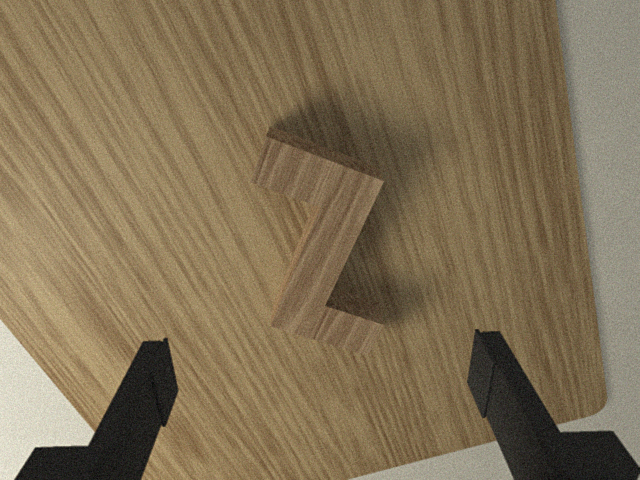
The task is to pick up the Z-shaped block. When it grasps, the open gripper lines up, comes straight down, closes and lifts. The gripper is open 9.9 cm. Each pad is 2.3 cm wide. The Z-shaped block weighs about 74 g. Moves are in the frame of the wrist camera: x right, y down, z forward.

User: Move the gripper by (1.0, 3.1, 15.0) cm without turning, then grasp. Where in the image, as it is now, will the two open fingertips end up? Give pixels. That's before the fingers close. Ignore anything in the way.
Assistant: (261, 348) and (411, 344)

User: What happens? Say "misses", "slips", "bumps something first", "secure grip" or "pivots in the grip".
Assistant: slips

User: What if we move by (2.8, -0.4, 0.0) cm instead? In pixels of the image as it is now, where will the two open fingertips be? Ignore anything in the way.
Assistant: (256, 353) and (553, 344)

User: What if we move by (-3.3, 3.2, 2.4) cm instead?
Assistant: (107, 429) and (363, 422)

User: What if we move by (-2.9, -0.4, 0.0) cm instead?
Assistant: (87, 353) and (384, 345)

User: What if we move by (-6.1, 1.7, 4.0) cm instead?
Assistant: (60, 377) and (295, 371)

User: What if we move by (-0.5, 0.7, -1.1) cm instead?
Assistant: (147, 398) and (467, 389)

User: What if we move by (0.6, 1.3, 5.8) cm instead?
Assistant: (226, 358) and (441, 352)

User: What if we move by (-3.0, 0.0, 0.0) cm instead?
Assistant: (83, 364) and (380, 356)
